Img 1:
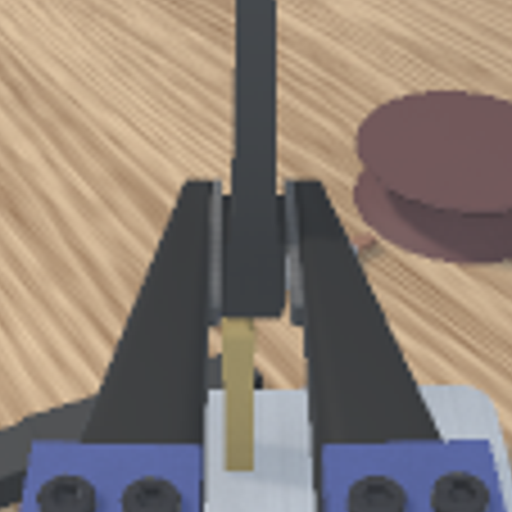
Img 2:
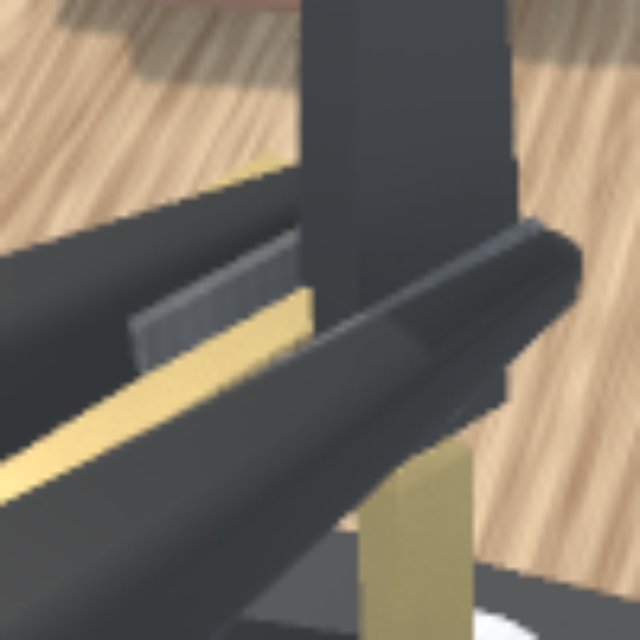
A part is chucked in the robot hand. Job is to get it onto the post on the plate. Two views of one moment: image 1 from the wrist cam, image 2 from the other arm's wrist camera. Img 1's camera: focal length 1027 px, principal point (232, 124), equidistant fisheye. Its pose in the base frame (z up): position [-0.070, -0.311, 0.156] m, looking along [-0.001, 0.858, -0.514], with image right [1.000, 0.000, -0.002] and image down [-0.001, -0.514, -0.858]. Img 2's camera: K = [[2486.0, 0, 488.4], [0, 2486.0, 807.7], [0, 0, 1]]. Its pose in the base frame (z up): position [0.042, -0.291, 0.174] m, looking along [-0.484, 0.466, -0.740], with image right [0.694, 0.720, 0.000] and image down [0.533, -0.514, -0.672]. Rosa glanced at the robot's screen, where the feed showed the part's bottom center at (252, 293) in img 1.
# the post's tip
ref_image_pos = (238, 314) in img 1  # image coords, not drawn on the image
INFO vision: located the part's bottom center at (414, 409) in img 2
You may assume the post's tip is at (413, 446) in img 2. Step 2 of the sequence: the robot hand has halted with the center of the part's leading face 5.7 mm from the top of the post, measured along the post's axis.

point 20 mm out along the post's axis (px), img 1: (239, 209)
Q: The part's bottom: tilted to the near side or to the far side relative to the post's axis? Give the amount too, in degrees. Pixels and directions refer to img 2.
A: 0.3 degrees to the near side
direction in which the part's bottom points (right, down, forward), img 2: [0.00, 0.68, 0.74]
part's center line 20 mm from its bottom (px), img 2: (408, 178)
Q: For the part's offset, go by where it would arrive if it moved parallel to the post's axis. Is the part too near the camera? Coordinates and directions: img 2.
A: Yes
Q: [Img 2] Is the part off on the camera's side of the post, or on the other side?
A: the camera's side
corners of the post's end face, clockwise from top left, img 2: (374, 454), (428, 422), (451, 437), (397, 470)
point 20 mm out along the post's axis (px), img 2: (407, 227)
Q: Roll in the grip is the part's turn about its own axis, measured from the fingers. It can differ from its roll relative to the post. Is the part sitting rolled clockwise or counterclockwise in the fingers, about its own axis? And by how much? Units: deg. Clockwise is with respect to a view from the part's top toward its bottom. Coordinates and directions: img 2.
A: 0.0 degrees
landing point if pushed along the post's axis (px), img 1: (252, 321)
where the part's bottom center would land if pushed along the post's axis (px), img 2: (415, 468)
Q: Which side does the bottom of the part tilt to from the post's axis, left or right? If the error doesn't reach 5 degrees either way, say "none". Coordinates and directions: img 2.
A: none
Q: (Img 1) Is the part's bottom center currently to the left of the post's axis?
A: no
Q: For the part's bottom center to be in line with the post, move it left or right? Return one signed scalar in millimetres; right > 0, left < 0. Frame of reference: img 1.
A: -2.1
